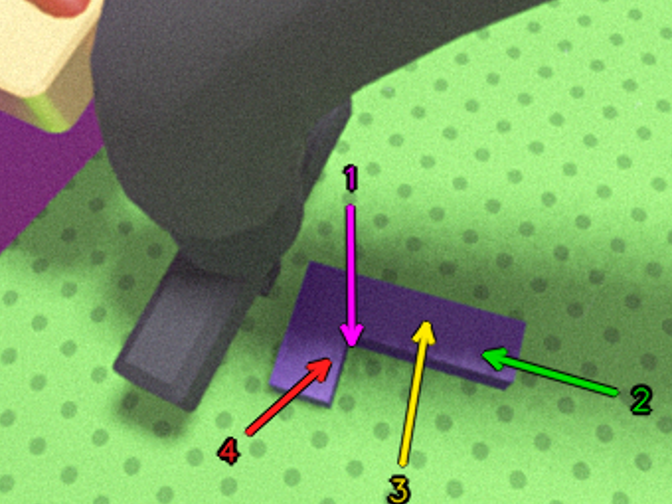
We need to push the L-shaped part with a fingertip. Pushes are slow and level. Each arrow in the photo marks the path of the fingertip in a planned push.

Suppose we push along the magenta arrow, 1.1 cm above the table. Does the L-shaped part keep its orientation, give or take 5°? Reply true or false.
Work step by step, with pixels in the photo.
The push goes from [350, 207] to [351, 342].
In the photo, it goes mostly down.
The center of mass is at [385, 334].
The push's line passes left of the center of mass.
Pushing down, left of the center of mass, turns it counterclockwise.
Answer: false
